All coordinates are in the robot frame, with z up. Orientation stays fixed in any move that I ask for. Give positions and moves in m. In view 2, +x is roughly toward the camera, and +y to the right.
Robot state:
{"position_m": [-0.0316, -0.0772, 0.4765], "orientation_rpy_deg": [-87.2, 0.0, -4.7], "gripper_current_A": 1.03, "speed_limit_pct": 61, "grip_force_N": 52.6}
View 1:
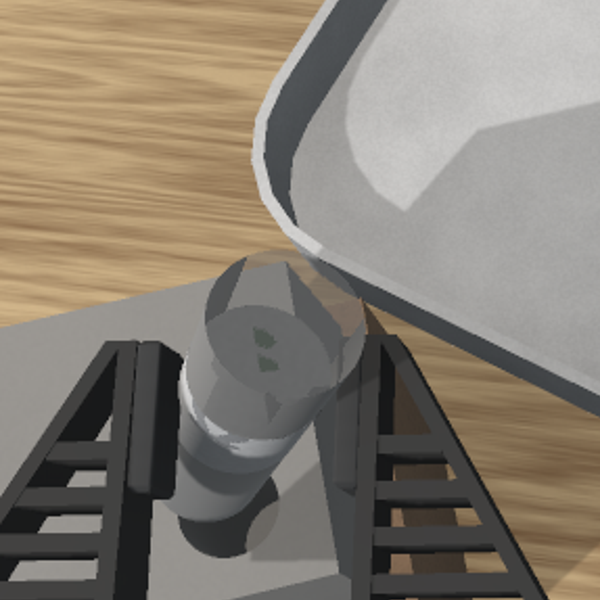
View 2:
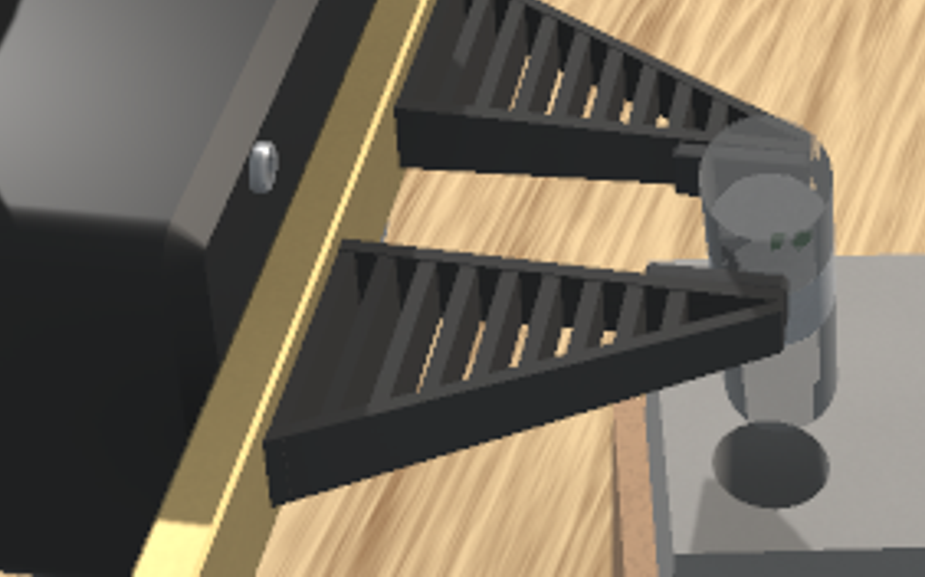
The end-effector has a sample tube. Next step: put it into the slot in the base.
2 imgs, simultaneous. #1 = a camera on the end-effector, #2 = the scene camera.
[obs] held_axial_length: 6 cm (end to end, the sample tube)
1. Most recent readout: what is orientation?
[-87.2, 0.0, -4.7]
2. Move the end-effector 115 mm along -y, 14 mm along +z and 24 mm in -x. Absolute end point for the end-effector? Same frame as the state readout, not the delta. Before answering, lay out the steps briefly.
Now at [-0.0316, -0.0772, 0.4765]
Move by [-0.0240, -0.1150, 0.0140]
x: -0.0316 - 0.0240 = -0.0556
y: -0.0772 - 0.1150 = -0.1922
z: 0.4765 + 0.0140 = 0.4905
So: [-0.0556, -0.1922, 0.4905]
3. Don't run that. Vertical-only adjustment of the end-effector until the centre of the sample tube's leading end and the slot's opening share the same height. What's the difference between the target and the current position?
[0.0000, 0.0000, -0.0175]
